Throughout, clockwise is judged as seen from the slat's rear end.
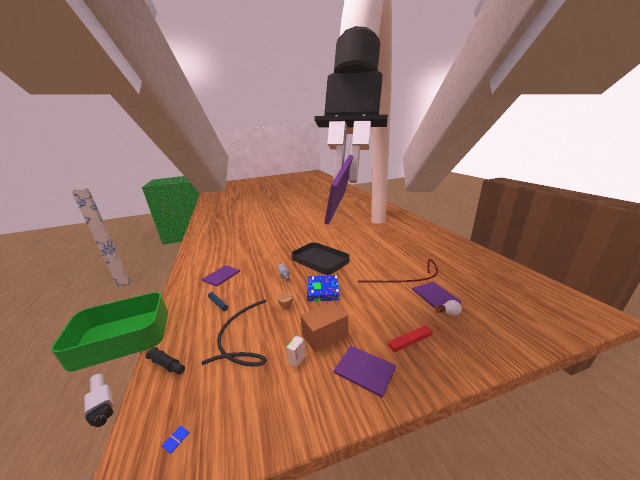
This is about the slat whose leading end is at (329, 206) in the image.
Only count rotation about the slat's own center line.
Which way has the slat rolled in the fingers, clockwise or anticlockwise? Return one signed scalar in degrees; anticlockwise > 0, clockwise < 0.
12
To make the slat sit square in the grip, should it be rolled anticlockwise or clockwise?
Clockwise
